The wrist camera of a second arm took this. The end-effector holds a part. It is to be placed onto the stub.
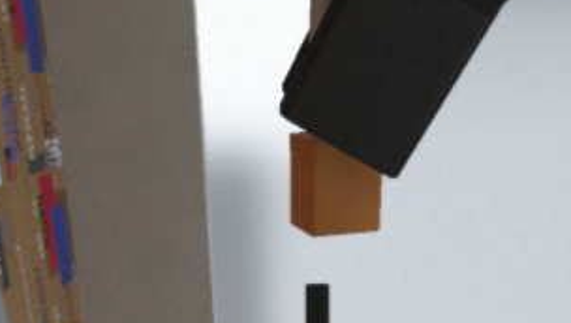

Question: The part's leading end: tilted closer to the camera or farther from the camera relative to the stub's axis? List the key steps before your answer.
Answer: If it were straight, the part would be seen about 69° from end-on
It's seen about 77° from end-on
Its rear end leans 77 - 69 = 8° farther from the camera, so its leading end points closer to the camera
Final answer: closer
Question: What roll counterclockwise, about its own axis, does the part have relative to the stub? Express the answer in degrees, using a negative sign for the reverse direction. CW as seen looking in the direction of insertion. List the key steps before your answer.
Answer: Across its leading end, its midline runs from (299, 230) to (367, 224)
Matched to the stub, that would run from (297, 227) to (371, 227)
So it's rolled about 23° counterclockwise
Final answer: 23
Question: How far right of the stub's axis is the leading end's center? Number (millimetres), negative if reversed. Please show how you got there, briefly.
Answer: Leading end at (334, 227), stub at (317, 286)
Gap along the axis ≈ 12.7 mm
Pushed straight on, it lands at (333, 286)
Its miss has a component of 16.1 px right
Scale that way ≈ 4.85 px/mm
Offset = 16.1 / 4.85 = 3.3 mm
Final answer: 3.3
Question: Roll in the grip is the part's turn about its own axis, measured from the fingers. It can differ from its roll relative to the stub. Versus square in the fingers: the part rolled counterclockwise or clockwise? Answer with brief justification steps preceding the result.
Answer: Across its leading end, its midline runs from (299, 230) to (367, 224)
Square in the fingers, that would run from (297, 227) to (371, 227)
So it's rolled about 22° counterclockwise
Final answer: counterclockwise
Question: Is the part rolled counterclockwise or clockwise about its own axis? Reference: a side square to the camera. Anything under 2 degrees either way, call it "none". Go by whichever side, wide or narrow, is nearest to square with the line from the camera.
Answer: counterclockwise
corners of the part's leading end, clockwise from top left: (288, 223), (354, 218), (381, 231), (311, 237)
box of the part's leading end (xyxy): [288, 218, 381, 237]
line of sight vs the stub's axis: 64 degrees
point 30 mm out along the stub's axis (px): (317, 138)
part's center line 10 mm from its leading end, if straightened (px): (334, 177)
